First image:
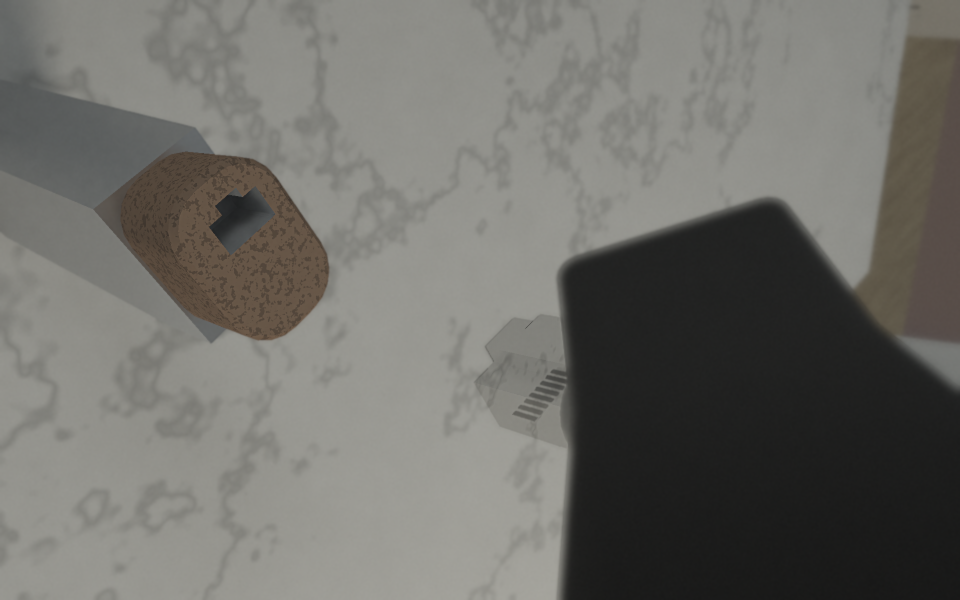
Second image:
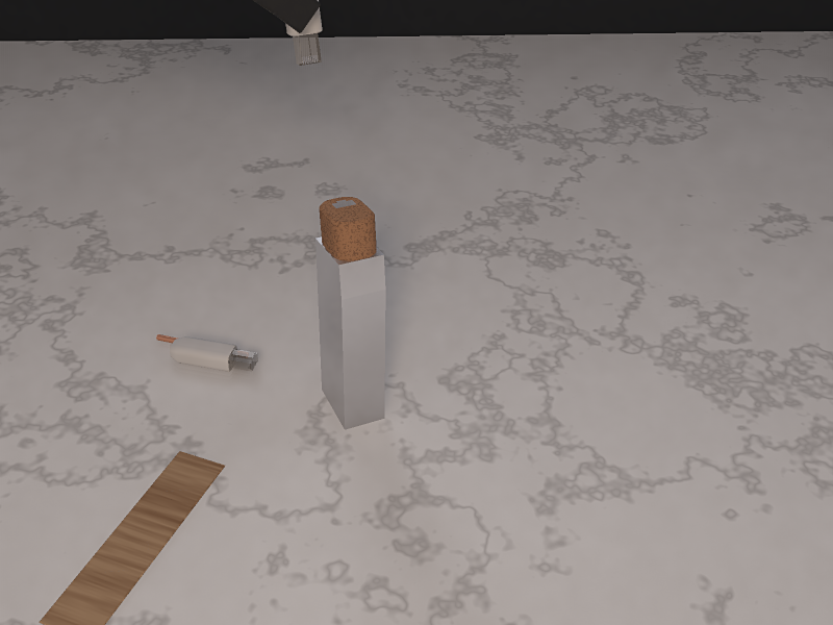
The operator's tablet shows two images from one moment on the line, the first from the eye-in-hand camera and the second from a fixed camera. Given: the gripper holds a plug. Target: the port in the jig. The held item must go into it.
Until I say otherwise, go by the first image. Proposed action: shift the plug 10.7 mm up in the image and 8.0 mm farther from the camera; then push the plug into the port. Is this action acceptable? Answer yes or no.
No. Swing the plug's rear end 2.9° down in the image and 6.2° farther from the camera, pivoting on its tip. Roll it 4.9° counterclockwise, as seen from its rear end. Then make that move, and guide it straight in.
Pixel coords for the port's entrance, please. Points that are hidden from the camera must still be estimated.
x=243, y=220
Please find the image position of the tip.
x=518, y=369
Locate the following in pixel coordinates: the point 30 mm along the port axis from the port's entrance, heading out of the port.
x=336, y=239
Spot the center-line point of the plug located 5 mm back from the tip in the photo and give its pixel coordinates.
x=550, y=376
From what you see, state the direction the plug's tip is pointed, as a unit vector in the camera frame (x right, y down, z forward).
[-0.64, -0.10, 0.76]
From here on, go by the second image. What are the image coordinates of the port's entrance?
x=344, y=204
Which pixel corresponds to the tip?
x=309, y=63
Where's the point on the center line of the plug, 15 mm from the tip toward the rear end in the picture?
x=304, y=33
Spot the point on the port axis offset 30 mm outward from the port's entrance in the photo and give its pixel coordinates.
x=340, y=152
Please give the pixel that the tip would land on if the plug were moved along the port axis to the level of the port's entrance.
x=321, y=208
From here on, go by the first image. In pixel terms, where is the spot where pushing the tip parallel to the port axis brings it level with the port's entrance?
x=189, y=267
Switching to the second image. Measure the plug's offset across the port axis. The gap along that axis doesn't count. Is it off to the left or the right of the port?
left
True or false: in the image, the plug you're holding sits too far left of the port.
True
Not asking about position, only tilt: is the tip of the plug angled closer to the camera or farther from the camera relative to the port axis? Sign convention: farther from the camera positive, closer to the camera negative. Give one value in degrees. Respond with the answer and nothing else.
-6.0
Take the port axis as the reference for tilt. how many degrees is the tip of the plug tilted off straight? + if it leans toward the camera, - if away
+6.0°
